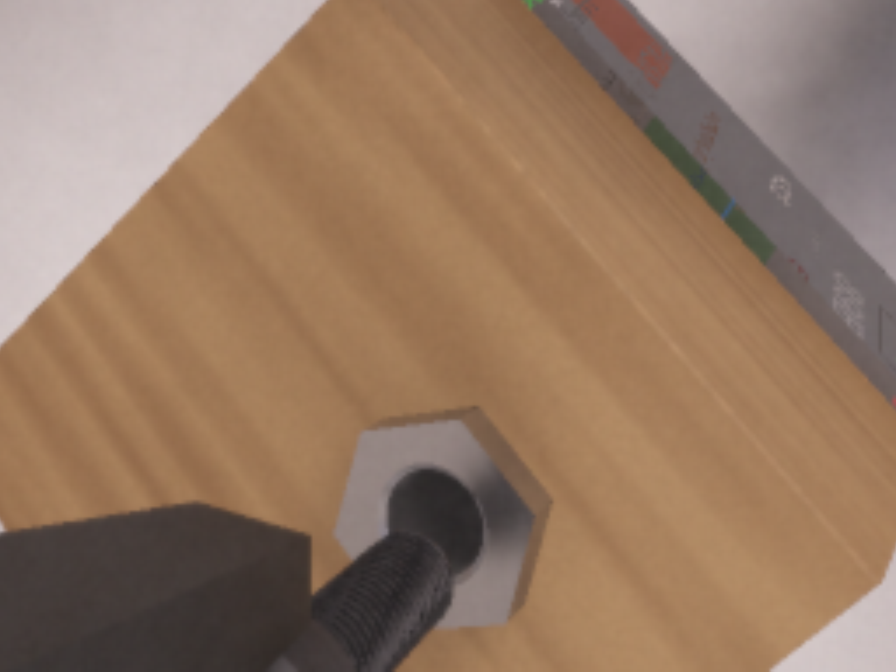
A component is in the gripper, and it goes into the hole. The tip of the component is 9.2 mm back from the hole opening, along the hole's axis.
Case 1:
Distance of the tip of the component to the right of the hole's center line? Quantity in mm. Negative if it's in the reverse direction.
+2
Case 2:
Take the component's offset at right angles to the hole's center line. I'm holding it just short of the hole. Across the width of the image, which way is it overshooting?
To the right.
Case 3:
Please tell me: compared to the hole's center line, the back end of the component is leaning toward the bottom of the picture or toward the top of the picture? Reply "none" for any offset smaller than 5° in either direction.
none
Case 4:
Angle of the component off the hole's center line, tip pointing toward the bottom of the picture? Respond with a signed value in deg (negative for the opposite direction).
+2
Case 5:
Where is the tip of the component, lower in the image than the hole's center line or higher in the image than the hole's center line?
Lower
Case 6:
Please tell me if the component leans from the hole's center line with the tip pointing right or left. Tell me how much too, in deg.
Left, 4°
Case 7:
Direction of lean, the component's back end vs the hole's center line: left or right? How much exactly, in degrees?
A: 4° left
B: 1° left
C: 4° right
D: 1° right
C
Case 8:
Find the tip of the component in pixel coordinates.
[411, 577]
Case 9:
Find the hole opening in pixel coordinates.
[431, 525]
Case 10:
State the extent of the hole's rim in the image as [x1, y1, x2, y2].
[383, 470, 480, 580]
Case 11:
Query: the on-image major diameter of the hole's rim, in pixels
114 px
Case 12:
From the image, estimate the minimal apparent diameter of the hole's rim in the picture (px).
92 px
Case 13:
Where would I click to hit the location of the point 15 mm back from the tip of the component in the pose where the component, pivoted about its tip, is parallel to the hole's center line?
[332, 643]
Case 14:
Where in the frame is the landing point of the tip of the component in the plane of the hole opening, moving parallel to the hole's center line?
[451, 542]
